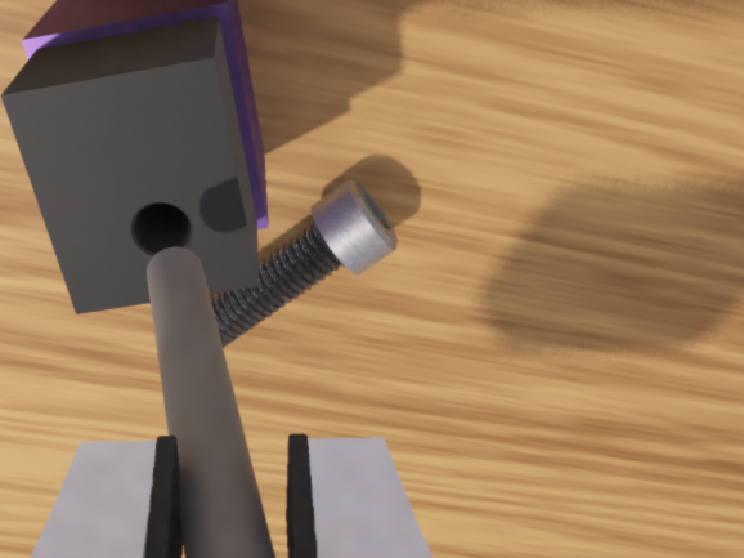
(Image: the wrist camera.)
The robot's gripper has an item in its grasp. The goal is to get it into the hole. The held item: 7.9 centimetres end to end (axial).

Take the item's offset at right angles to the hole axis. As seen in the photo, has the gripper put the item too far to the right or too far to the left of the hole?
It has put it too far to the right.
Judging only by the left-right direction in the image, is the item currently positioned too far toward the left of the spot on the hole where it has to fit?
No
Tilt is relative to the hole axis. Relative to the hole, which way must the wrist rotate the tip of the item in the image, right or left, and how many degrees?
Right, 9 degrees
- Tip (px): [174, 272]
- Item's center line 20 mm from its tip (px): [190, 353]
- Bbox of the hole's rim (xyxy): [133, 204, 190, 255]
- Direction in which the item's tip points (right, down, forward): [-0.18, -0.54, 0.82]
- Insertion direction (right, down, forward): [-0.01, -0.54, 0.84]
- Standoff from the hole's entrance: 0.0126 m
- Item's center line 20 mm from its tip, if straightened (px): [163, 354]
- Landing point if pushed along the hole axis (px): [180, 231]
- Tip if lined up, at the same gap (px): [154, 271]
